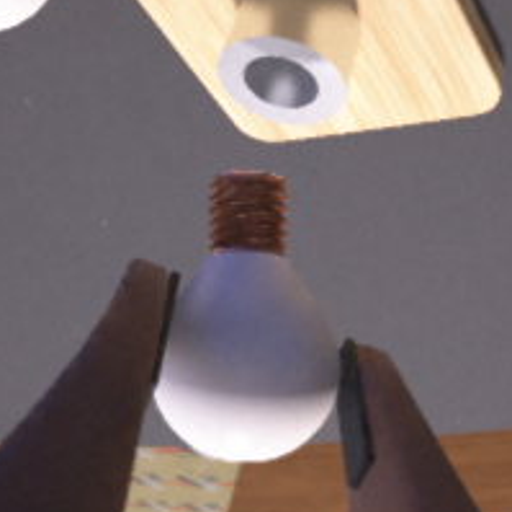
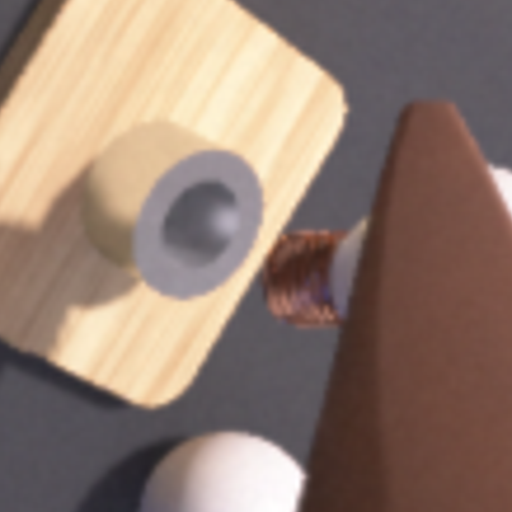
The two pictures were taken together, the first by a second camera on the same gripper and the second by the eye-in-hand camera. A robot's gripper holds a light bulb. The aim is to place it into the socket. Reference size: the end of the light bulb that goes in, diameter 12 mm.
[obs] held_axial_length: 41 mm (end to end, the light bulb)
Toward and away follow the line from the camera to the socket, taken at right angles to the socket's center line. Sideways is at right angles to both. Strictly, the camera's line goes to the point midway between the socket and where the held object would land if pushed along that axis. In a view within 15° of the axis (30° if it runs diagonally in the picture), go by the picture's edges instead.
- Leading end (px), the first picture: (248, 181)
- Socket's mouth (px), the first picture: (280, 83)
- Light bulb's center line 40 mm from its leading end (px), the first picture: (244, 452)
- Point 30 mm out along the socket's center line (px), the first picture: (230, 239)
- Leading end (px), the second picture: (291, 278)
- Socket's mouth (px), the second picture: (200, 225)
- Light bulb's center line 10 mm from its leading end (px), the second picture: (350, 279)
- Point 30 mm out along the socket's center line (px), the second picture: (343, 309)
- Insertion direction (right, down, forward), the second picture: [-0.64, -0.31, 0.70]
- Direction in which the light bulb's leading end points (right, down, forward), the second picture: [-0.76, 0.04, 0.65]
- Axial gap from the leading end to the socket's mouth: 20 mm
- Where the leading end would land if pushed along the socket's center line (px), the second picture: (201, 225)
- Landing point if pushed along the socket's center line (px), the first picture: (280, 83)

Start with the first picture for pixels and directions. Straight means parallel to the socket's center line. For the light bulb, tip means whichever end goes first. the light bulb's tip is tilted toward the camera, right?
yes
